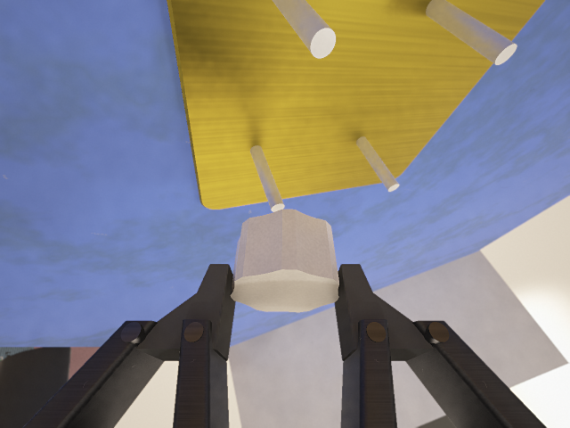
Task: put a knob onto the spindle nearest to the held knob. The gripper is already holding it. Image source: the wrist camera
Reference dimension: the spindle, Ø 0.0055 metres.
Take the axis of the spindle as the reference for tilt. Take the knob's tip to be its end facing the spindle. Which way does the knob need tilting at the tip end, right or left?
Left

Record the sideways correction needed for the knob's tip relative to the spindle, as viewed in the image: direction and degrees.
Left, 17°

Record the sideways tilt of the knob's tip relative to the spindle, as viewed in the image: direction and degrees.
Right, 17°

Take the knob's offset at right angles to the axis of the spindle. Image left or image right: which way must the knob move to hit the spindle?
Image right

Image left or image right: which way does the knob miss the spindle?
Image left

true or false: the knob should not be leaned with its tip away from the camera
true

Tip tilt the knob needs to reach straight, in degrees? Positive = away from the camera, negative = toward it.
-12°

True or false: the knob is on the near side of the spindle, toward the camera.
True
